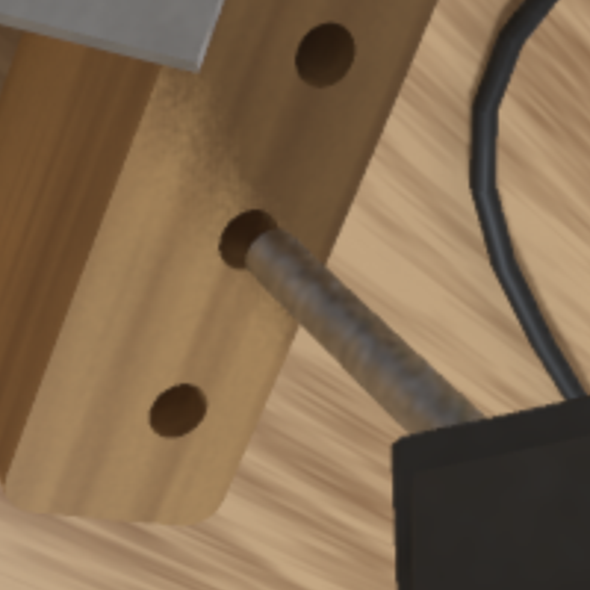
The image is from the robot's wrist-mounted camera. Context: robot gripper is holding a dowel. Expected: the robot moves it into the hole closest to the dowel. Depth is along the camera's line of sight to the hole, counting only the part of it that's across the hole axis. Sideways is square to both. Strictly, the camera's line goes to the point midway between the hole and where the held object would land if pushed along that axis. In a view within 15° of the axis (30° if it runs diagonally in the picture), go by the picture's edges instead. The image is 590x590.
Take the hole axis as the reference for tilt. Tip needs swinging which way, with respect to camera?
Away from the camera.
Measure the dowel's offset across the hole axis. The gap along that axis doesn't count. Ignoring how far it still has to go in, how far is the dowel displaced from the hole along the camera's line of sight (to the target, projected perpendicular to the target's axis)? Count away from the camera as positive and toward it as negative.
-2.0 mm
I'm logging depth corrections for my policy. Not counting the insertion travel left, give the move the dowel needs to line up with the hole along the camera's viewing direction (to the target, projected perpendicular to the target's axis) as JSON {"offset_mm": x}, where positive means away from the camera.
{"offset_mm": 2.0}
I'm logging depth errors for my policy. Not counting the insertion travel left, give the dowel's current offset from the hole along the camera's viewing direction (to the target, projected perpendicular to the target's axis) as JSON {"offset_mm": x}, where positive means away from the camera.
{"offset_mm": -2.0}
